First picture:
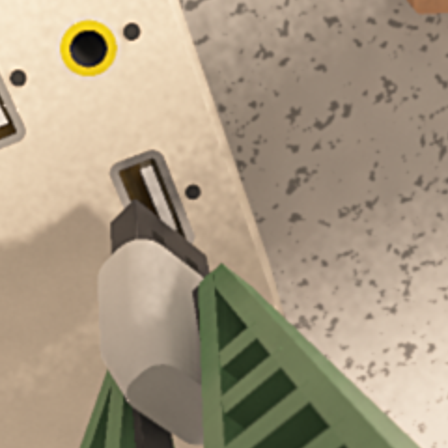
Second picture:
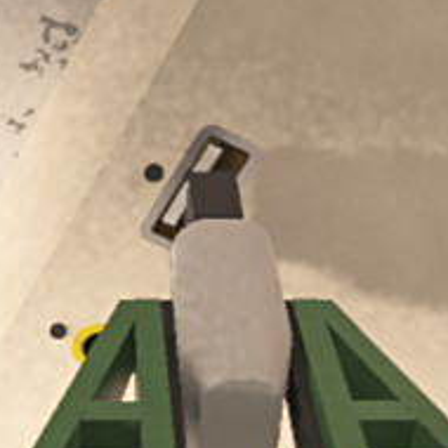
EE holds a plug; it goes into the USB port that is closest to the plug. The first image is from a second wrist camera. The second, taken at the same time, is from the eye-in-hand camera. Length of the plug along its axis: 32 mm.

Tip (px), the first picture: [158, 239]
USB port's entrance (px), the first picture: [153, 205]
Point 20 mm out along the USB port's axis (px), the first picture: [164, 291]
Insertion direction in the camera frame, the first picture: [0.00, -0.60, 0.80]
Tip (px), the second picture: [208, 225]
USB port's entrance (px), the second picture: [199, 193]
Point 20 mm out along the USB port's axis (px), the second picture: [214, 304]
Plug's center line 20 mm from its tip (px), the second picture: [225, 347]
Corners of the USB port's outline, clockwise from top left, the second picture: [209, 133], [252, 153], [190, 249], [148, 231]
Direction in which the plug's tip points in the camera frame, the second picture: [0.00, -0.60, 0.80]
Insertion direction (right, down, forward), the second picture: [0.00, -0.60, 0.80]
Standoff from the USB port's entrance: 7.4 mm
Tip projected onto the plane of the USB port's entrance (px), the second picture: [203, 188]
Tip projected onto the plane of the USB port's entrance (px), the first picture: [154, 210]
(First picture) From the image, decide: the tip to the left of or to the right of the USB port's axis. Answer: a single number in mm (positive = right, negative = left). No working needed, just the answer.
0.1
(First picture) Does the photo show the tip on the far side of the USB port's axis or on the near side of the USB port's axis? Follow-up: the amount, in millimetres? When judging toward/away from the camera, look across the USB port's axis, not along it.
0.7 mm to the far side
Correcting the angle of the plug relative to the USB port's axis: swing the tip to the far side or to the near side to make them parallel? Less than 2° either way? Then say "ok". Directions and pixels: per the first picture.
ok
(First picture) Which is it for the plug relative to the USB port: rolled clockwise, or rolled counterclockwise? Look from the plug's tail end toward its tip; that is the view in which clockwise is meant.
Counterclockwise
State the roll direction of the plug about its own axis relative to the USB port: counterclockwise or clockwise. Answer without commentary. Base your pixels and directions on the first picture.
Counterclockwise
